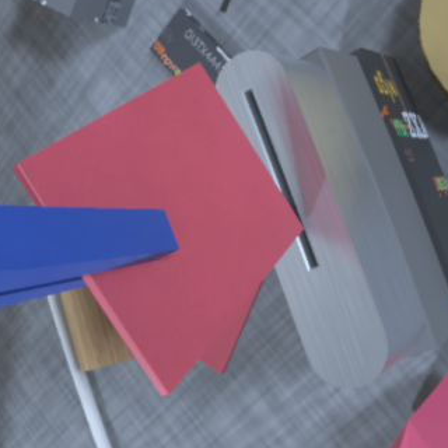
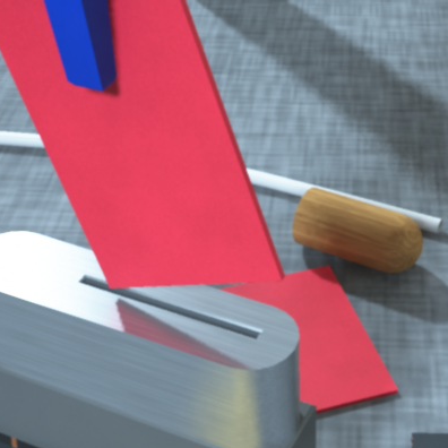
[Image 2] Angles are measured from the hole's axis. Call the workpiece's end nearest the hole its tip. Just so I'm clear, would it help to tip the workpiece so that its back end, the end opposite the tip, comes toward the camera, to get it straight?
Yes
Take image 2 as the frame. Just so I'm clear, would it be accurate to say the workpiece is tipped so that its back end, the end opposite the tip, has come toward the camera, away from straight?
No
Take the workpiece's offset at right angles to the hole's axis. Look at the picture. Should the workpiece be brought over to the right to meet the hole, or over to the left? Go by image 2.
left
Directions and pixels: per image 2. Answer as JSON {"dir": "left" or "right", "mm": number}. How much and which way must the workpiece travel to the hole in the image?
{"dir": "left", "mm": 7}
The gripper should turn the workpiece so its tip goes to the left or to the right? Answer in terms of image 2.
So the tip goes to the left.
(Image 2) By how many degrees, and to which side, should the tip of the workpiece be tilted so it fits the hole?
15° to the left
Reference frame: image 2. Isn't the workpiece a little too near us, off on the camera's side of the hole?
Yes
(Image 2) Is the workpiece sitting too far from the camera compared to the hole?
No
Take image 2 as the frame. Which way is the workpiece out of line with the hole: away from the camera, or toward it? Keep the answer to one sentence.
It is out of line toward the camera.
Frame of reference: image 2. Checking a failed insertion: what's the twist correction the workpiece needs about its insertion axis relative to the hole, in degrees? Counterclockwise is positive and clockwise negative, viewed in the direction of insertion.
-2°
